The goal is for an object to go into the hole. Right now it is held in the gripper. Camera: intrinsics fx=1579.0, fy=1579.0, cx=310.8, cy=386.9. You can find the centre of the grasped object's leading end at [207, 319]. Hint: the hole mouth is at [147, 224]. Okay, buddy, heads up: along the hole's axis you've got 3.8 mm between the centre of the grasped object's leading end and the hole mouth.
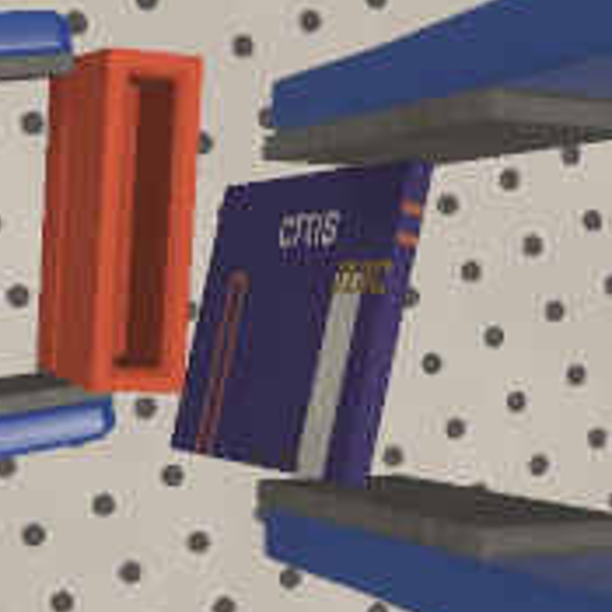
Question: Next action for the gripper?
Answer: Tilt the object's back end 5° down in the image and 4° toward the camera, pivoting on its leading end. Roll it 11° counterclockwise, as seen from its back end. Shift the object 7.5 mm up in the image and 5.8 mm toward the camera. Then slide it straight in.
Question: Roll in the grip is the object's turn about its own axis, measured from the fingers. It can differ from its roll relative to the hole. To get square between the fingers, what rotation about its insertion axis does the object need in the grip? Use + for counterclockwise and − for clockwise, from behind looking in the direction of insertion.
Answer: 12°
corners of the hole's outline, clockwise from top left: [131, 73], [179, 78], [163, 370], [115, 368]
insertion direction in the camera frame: [-0.39, -0.12, 0.91]
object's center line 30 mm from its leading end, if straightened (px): [342, 353]
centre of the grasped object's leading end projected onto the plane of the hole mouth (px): [193, 316]
